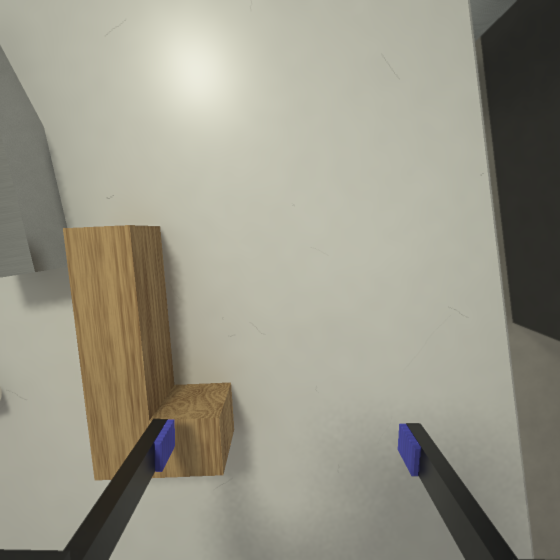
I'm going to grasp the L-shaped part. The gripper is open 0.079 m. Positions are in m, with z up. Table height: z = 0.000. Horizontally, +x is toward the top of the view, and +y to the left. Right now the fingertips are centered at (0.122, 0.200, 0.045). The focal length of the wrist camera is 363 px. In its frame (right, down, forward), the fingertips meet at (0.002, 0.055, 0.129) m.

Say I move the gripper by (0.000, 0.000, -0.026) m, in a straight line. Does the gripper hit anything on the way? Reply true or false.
true

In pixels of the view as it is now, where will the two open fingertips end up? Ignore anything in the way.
(193, 398) and (378, 401)

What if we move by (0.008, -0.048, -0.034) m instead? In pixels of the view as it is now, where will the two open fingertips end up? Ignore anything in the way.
(304, 373) and (482, 376)

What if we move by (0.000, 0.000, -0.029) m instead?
(194, 396) and (377, 399)

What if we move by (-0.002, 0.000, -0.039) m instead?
(200, 389) and (370, 391)

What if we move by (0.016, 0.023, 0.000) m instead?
(108, 389) and (335, 393)

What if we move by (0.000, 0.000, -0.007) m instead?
(180, 422) and (392, 425)

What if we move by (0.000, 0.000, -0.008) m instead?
(181, 420) and (390, 423)
